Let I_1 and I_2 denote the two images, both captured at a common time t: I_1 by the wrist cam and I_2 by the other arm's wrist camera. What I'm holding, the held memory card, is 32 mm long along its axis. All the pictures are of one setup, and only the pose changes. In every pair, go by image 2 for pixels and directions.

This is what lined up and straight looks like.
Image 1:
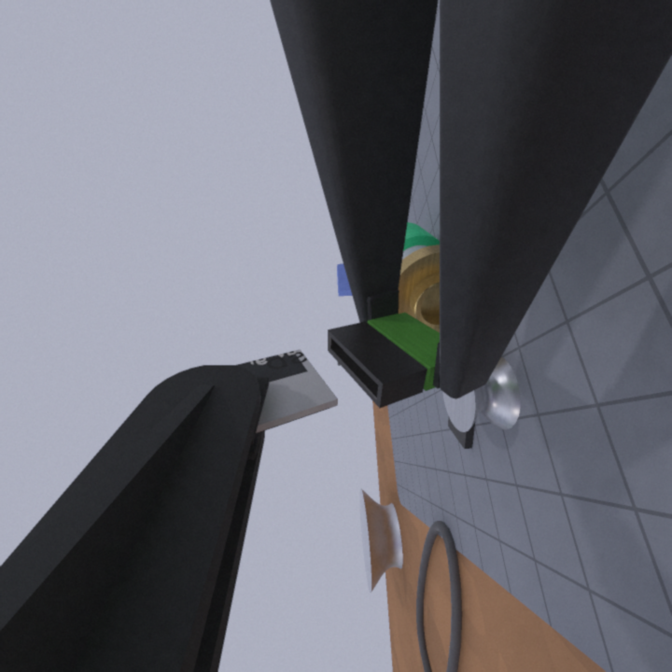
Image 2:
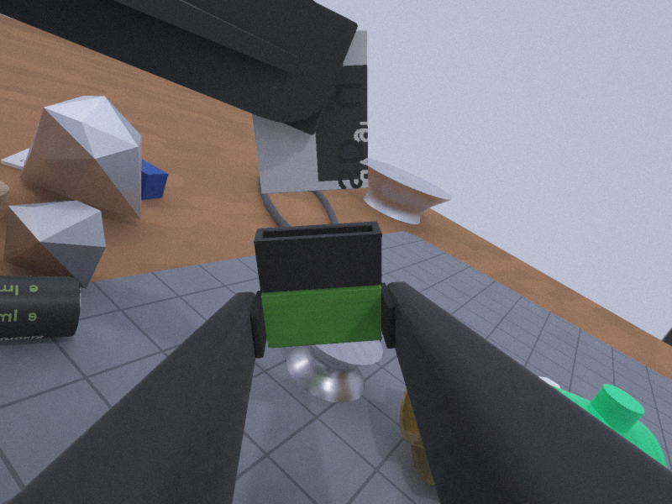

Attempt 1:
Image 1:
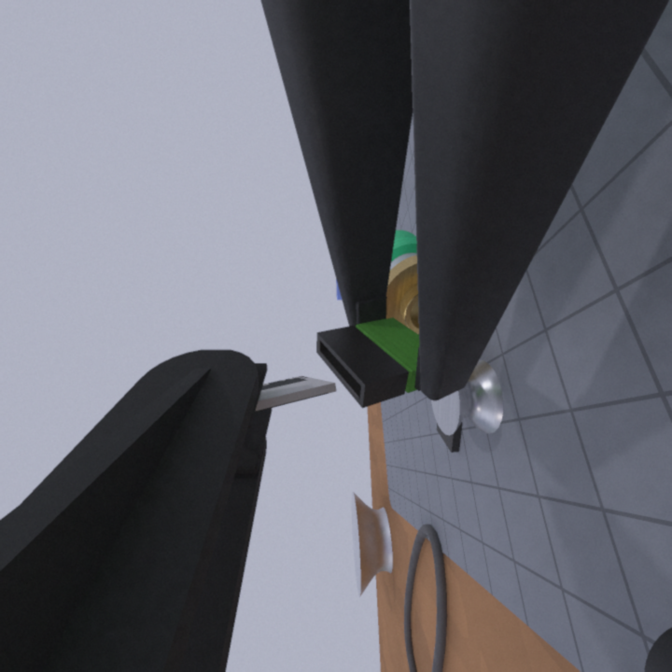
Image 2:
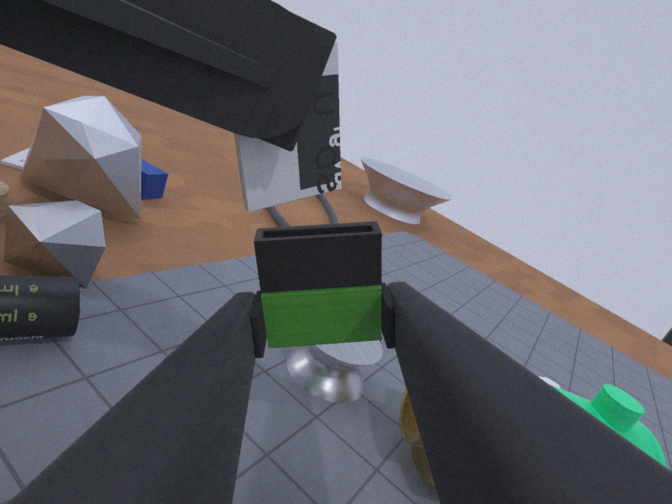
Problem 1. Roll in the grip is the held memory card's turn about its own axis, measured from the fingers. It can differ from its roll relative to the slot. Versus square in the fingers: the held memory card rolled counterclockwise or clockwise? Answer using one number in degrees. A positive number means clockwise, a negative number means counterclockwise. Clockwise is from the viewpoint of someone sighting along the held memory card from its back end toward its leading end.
-30

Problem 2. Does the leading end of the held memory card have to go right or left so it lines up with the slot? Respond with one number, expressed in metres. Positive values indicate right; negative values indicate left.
0.0046

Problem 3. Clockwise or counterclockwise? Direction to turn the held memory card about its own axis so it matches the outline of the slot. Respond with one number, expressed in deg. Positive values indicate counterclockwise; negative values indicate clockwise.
-30

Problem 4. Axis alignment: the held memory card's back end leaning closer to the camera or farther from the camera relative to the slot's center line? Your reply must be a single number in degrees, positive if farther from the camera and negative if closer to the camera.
-2

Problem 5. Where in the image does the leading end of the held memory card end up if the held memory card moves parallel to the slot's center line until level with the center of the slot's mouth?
(298, 232)

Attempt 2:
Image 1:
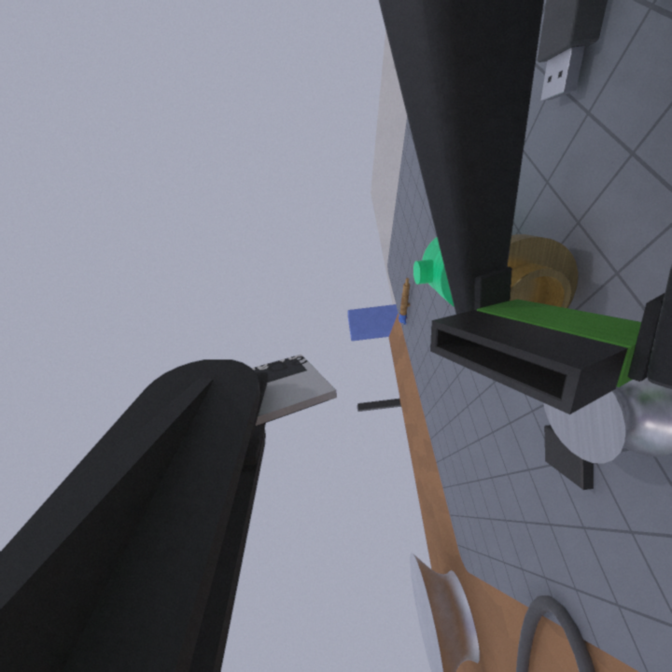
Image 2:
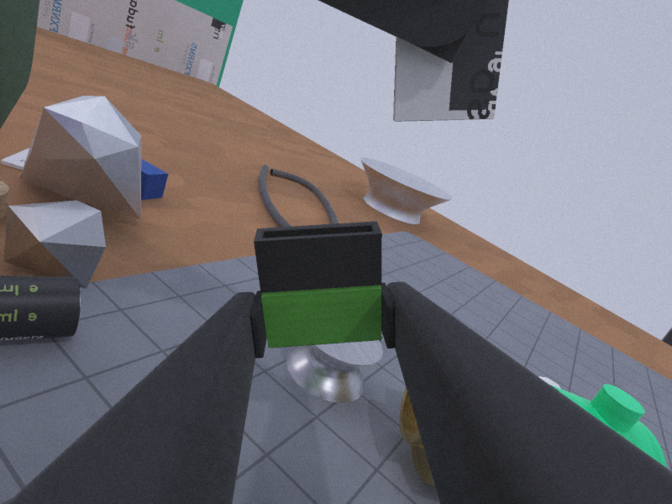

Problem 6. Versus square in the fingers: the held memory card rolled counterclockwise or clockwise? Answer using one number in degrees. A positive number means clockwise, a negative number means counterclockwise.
-10

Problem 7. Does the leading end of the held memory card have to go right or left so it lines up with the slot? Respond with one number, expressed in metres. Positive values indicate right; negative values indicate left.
-0.0297

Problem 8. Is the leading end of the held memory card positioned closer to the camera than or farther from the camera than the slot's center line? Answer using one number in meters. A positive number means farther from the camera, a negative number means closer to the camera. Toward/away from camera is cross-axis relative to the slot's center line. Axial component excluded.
0.0153

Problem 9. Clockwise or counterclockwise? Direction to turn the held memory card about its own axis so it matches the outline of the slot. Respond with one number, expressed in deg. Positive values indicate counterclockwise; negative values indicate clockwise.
0

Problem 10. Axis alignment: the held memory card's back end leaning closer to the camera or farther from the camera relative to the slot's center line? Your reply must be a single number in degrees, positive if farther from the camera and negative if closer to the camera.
3

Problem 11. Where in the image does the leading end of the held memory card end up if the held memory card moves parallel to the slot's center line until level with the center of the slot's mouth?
(437, 207)

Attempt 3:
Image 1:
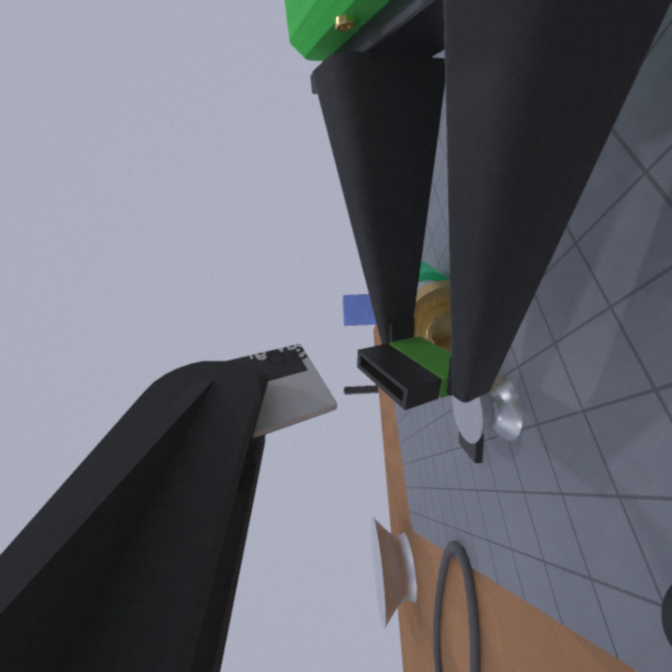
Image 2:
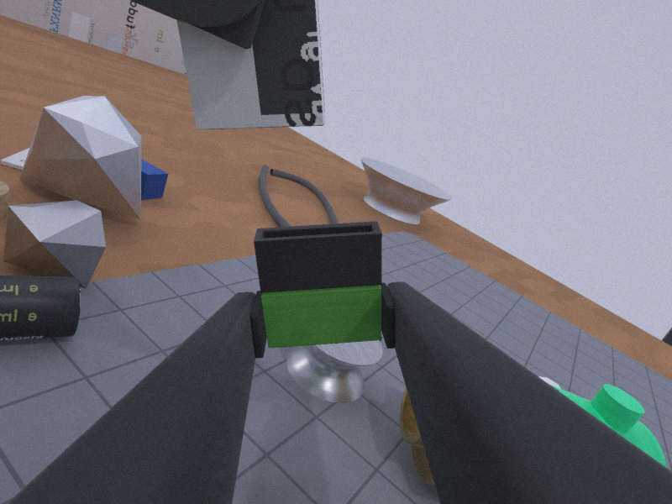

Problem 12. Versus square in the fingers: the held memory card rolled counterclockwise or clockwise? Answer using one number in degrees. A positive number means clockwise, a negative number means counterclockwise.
9

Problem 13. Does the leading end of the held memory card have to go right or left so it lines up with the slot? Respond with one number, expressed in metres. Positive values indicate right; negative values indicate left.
0.0099

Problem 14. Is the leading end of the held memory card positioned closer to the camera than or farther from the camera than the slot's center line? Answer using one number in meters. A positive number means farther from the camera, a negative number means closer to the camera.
-0.0129

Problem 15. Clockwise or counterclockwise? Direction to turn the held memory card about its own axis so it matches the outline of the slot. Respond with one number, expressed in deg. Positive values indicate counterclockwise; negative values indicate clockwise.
14

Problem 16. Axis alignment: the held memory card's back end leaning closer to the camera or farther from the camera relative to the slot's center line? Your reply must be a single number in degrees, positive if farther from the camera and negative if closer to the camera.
2

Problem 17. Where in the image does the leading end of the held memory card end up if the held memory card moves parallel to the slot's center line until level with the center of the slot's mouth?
(275, 258)
